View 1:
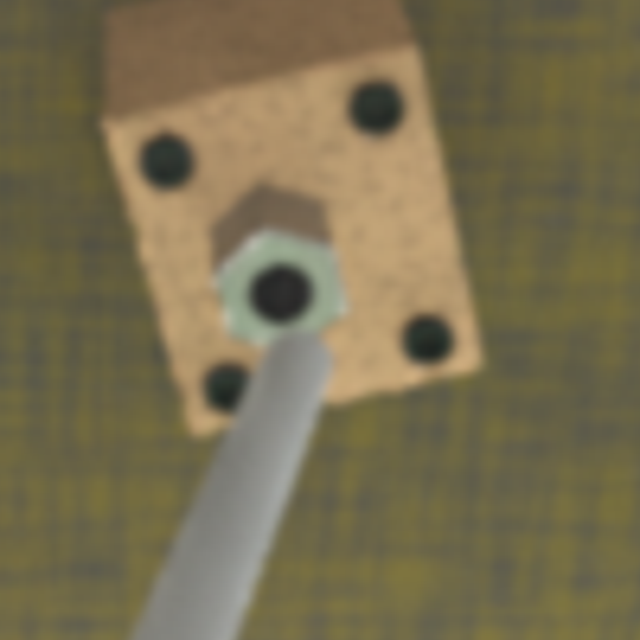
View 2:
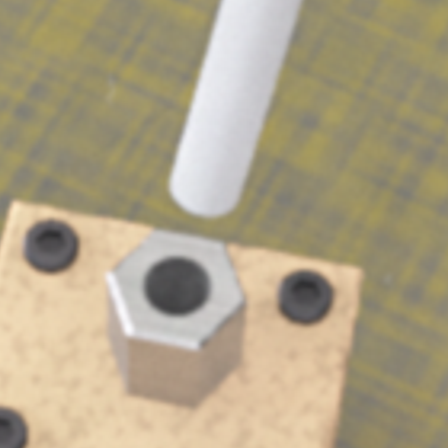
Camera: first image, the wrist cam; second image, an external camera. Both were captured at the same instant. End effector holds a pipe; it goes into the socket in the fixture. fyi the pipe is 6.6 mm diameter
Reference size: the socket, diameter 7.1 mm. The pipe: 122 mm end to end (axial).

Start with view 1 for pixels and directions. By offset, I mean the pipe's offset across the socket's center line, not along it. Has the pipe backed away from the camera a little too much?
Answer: No
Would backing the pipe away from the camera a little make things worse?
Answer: No
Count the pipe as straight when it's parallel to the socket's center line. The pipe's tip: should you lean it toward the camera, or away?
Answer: toward
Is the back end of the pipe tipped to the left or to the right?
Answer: left
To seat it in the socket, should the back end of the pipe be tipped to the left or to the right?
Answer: right
